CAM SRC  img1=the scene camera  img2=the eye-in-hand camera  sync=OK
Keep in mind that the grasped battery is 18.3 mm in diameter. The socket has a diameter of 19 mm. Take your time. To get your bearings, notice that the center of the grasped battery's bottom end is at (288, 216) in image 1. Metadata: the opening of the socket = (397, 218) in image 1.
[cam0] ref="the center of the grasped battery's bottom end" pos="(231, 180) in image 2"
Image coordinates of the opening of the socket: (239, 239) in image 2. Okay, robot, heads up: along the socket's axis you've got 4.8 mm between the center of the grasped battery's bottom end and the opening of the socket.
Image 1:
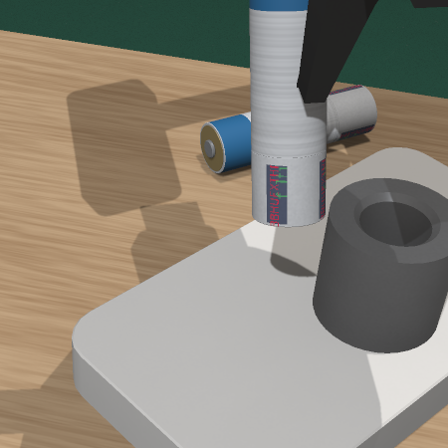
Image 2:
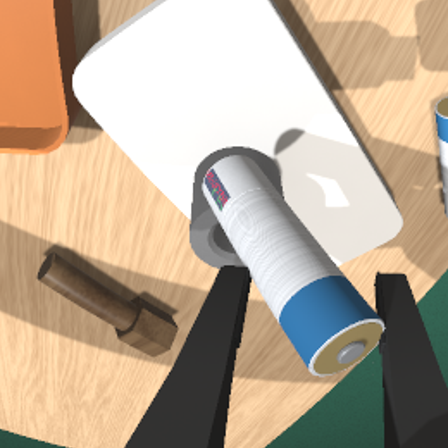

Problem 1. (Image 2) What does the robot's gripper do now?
Tilt the grasped battery's back end 20.2° left, pivoting on its tip. Move the grasped battery 2.1 mm right and 30.2 mm away from the camera. Then push it straight in.
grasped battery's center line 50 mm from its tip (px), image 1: (288, 12)
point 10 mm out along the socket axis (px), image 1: (404, 187)
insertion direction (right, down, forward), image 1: [-0.05, 0.75, 0.66]
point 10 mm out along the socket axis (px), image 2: (240, 260)
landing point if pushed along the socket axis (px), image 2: (231, 171)
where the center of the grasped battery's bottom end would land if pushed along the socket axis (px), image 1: (286, 230)
